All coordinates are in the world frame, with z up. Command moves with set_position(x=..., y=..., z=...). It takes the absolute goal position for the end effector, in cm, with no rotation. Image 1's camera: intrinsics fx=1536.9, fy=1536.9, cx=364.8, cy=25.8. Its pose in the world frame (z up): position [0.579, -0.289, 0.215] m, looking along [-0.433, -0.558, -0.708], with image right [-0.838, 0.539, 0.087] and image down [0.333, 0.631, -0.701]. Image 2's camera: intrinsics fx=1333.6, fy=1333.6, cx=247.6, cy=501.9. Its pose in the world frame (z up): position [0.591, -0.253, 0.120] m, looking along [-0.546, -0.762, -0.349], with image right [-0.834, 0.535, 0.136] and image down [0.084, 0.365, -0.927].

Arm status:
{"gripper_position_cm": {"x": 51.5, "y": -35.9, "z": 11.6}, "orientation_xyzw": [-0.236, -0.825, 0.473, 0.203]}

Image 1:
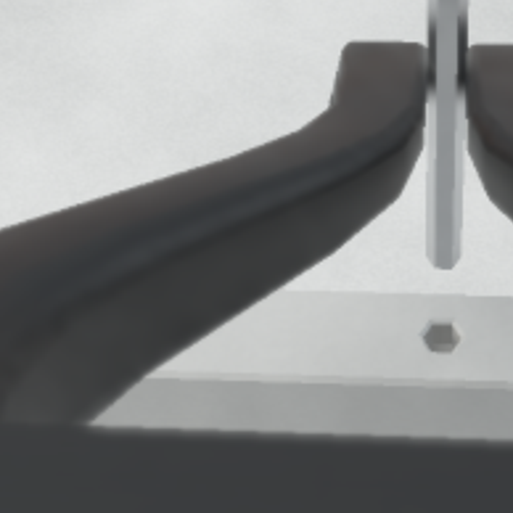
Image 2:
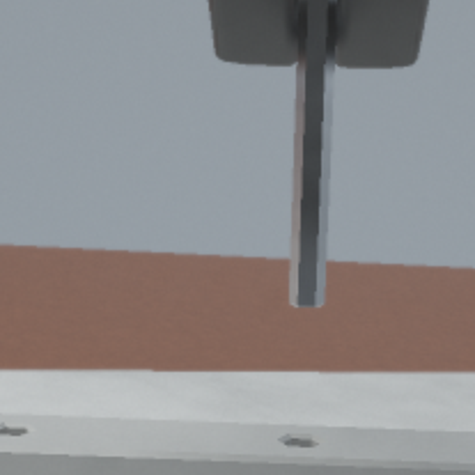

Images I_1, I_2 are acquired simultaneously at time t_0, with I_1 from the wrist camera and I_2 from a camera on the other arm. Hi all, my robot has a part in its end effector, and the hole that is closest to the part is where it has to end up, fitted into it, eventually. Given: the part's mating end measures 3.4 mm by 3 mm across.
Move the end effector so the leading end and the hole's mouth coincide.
set_position(x=51.4, y=-35.8, z=10.3)

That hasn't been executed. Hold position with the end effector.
set_position(x=51.5, y=-35.9, z=11.6)

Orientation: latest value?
[-0.236, -0.825, 0.473, 0.203]
